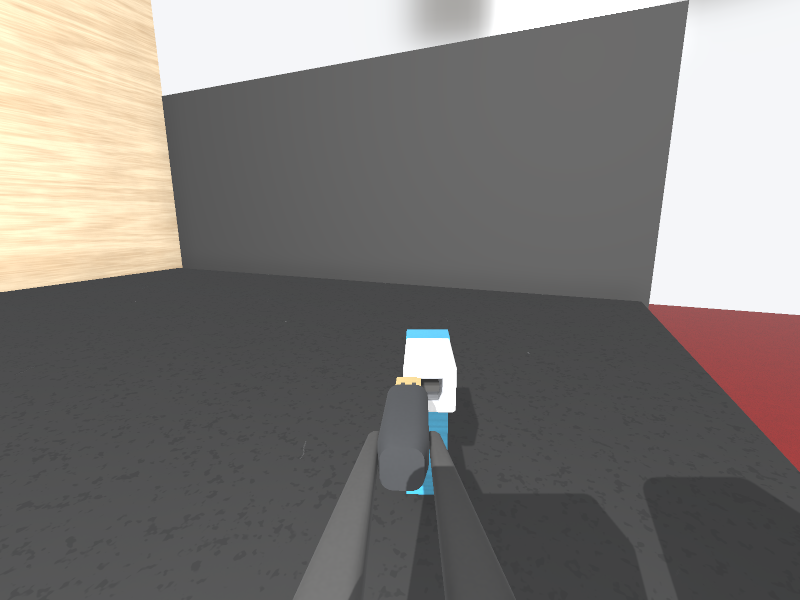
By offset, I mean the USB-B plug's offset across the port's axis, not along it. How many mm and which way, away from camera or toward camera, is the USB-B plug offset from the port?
0.9 mm toward the camera.
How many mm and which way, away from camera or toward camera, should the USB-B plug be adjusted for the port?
0.9 mm away from the camera.
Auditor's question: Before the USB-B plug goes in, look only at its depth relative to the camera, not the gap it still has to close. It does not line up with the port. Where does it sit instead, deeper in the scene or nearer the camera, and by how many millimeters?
Nearer the camera, 0.9 mm
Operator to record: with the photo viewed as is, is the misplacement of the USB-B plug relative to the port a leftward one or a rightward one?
Leftward
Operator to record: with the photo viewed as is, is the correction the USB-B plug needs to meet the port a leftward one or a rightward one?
Rightward
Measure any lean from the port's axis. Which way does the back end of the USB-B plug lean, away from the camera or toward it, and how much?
Toward the camera, 2.3 degrees.
